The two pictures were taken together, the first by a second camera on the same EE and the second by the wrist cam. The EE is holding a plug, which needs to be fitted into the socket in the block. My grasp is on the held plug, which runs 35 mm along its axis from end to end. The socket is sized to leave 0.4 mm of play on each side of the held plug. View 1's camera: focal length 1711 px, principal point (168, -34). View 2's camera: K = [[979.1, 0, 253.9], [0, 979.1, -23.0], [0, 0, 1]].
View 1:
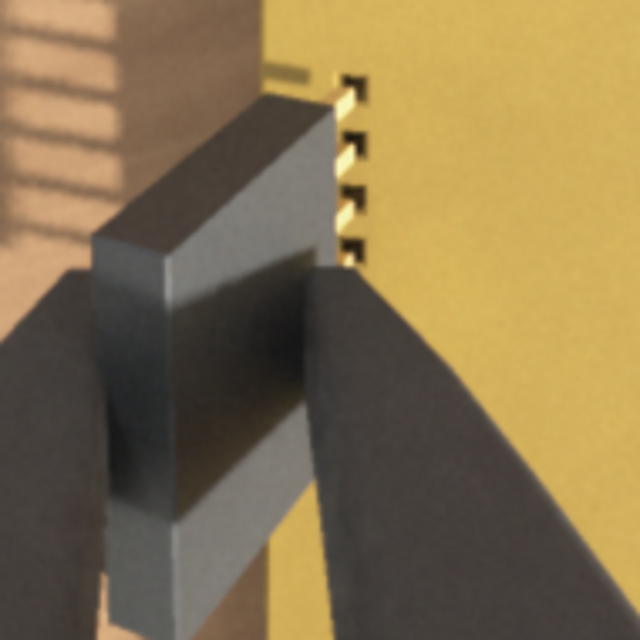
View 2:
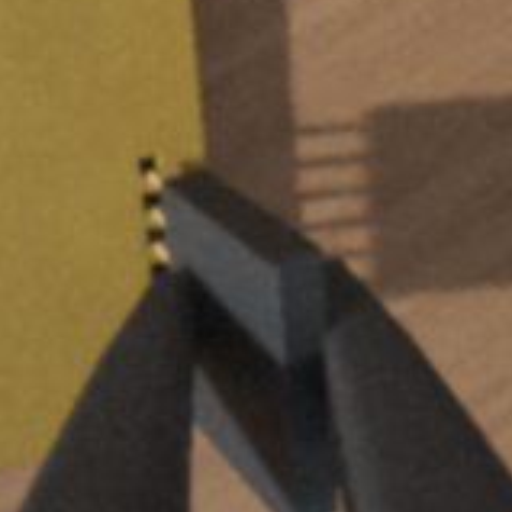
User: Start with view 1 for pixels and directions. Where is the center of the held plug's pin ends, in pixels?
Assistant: (343, 233)
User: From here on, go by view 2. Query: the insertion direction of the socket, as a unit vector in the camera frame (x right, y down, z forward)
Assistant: [-0.28, -0.18, 0.94]
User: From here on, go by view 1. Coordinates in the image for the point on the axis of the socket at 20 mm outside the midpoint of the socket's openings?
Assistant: (307, 350)
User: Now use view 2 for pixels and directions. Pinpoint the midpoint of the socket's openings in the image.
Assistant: (158, 253)
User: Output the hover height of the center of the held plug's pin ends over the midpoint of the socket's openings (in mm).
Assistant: 2.3
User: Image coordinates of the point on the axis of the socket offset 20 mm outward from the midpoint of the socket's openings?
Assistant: (190, 330)
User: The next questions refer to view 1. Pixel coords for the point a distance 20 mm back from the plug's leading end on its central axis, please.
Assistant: (234, 347)
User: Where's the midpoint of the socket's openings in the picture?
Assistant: (349, 225)
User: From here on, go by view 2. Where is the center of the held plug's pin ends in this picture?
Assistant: (163, 263)
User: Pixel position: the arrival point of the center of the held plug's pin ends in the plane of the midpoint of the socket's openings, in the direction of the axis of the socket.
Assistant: (160, 256)
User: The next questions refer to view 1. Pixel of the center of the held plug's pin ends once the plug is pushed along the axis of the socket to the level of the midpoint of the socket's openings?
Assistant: (347, 220)
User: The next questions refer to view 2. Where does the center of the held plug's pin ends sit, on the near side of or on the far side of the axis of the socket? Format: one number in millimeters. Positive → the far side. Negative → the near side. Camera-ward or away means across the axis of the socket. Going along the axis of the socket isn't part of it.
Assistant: 0.4
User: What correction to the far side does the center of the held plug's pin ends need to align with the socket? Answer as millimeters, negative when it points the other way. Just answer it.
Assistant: -0.4
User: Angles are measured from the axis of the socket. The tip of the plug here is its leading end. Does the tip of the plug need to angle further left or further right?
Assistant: Further right
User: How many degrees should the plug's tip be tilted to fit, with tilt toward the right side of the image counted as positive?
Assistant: 14°
